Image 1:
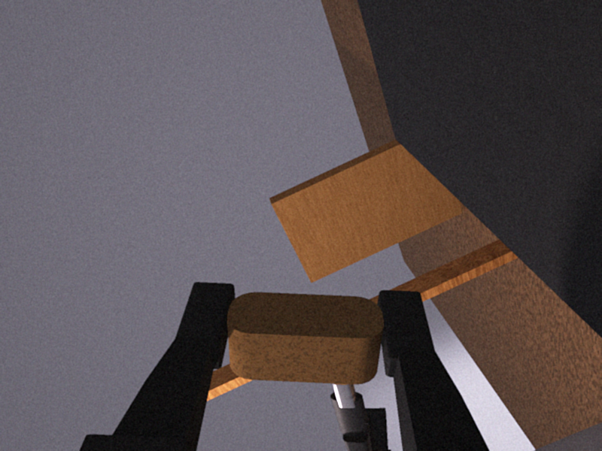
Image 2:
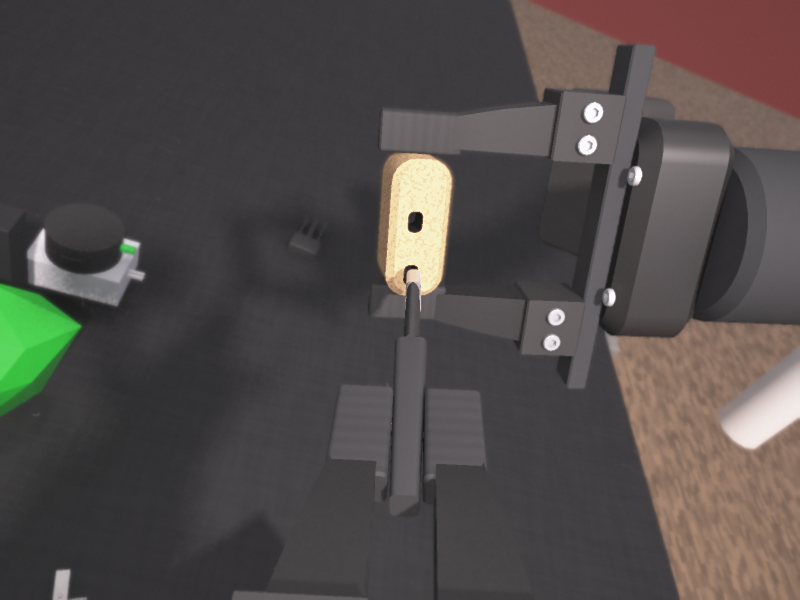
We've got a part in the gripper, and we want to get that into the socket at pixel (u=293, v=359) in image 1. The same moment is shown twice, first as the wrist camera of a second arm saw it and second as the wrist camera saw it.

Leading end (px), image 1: (341, 378)
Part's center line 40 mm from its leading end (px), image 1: (359, 447)
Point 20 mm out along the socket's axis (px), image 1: (291, 413)
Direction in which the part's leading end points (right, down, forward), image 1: [-0.20, -0.75, -0.63]
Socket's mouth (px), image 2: (415, 222)
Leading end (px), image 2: (414, 278)
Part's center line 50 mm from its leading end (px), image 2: (408, 420)
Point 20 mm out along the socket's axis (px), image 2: (433, 245)
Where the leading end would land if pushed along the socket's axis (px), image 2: (408, 269)
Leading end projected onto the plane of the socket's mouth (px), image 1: (343, 360)

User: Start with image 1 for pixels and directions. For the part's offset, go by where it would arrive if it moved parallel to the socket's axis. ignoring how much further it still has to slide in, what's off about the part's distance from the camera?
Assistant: it's too far

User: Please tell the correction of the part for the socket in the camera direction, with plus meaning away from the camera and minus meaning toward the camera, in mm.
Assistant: -1.2 mm

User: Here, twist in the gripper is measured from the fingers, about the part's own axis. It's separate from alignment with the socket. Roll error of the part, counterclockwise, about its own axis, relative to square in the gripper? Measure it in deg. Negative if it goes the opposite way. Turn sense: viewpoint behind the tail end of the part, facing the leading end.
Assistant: 2.9

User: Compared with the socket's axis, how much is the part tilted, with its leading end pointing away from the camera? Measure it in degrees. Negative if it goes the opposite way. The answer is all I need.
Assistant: -12.8

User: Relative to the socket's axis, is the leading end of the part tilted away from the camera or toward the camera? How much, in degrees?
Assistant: Toward, 12.8 deg

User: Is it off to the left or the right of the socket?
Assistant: right

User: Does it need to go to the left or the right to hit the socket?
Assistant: left

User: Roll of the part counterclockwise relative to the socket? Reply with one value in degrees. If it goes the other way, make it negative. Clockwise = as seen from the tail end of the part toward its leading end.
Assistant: 6.7

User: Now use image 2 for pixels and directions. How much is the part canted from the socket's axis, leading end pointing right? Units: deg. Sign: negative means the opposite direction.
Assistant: 13.0

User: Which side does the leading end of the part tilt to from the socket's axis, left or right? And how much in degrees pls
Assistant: Right, 13.0 deg
